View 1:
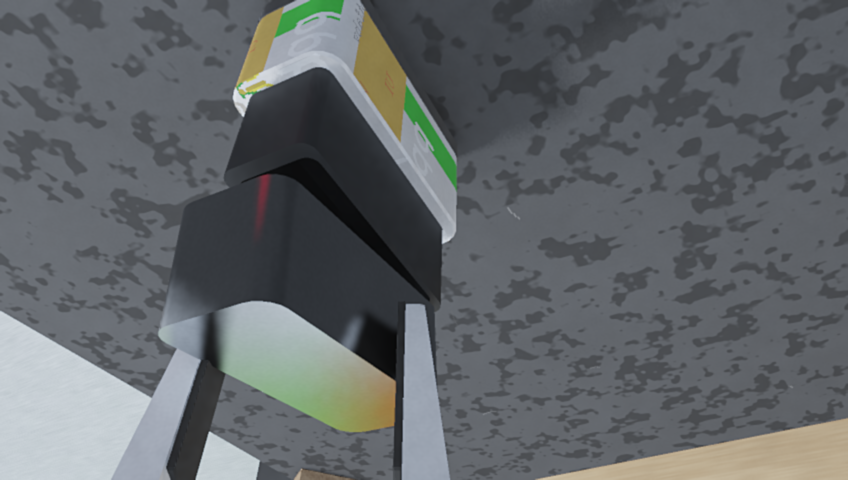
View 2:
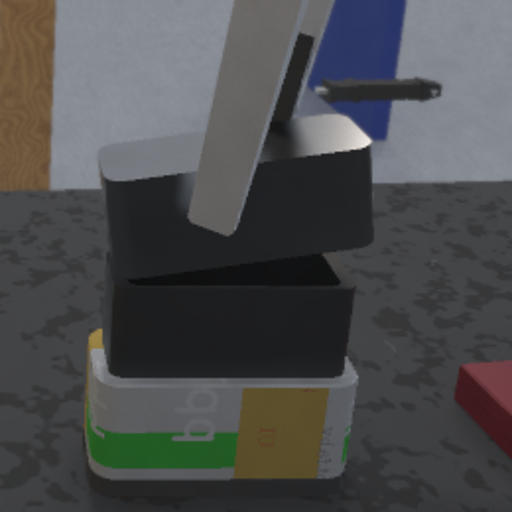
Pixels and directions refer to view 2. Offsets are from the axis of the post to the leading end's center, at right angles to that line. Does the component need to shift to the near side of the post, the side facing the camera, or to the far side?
near

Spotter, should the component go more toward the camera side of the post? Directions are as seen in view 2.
Yes

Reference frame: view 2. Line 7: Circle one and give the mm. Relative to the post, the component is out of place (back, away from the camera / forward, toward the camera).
Back, away from the camera, 2.9 mm

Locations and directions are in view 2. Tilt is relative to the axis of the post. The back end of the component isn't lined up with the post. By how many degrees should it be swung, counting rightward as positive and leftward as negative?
+9°

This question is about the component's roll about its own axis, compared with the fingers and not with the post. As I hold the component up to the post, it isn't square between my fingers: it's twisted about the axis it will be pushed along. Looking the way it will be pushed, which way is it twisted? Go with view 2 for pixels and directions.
Counterclockwise

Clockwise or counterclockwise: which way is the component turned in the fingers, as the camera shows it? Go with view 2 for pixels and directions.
counterclockwise

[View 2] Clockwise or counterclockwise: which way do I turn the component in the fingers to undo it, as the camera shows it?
clockwise

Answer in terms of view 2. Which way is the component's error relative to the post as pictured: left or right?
Right
